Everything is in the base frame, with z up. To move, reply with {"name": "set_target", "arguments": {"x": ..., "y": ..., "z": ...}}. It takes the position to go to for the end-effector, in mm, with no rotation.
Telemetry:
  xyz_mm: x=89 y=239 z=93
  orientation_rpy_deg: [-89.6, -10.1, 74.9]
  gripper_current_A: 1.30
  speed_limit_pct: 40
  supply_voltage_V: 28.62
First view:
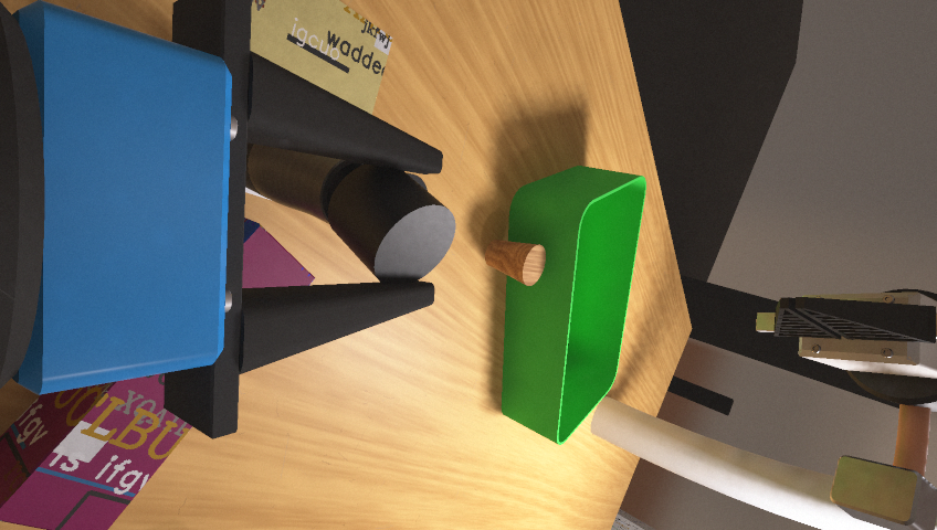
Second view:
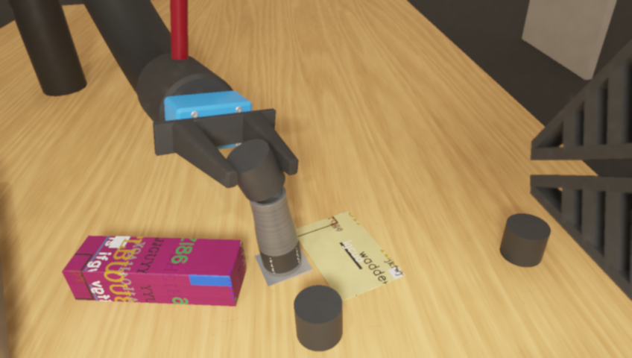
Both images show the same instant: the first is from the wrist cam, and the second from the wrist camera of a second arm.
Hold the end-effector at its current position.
{"name": "set_target", "arguments": {"x": 89, "y": 239, "z": 93}}
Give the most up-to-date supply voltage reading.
28.62 V
